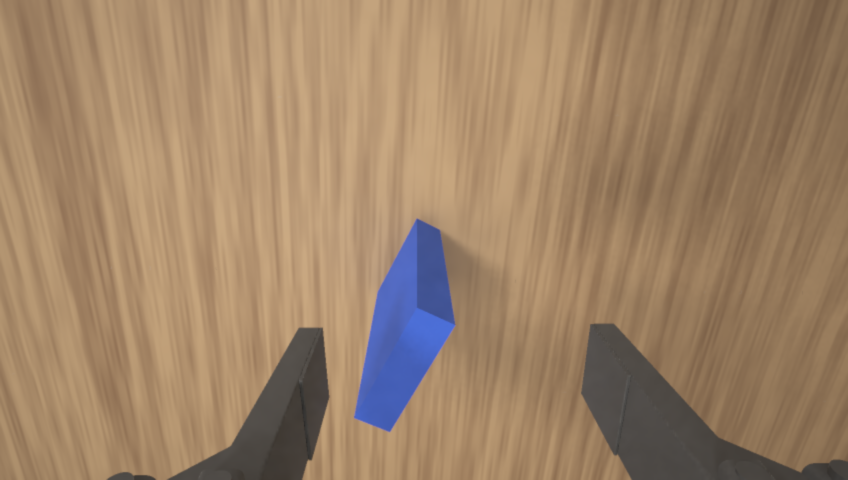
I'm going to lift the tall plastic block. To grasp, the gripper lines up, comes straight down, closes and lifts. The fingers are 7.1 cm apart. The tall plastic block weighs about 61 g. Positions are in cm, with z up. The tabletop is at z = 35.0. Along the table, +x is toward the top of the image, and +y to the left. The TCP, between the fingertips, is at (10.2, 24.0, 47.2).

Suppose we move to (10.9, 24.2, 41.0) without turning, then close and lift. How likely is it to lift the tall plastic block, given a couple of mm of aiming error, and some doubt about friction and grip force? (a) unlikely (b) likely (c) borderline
c
